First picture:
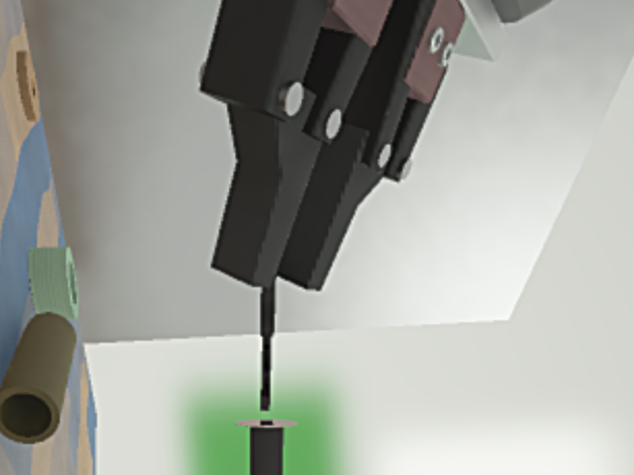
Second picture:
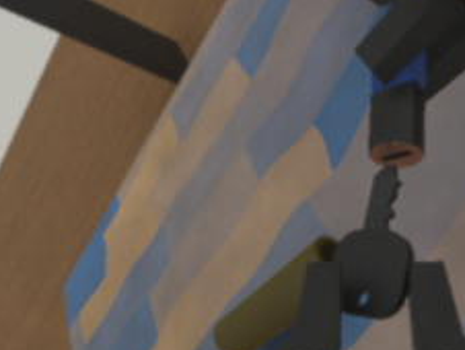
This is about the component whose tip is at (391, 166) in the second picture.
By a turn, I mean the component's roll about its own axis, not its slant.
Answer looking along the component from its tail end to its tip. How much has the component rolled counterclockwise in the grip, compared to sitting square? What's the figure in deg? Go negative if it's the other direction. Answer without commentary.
31

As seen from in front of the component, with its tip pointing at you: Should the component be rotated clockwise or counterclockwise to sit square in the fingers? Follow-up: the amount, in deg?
31° counterclockwise

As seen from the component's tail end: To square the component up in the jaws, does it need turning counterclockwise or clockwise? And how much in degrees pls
31° clockwise
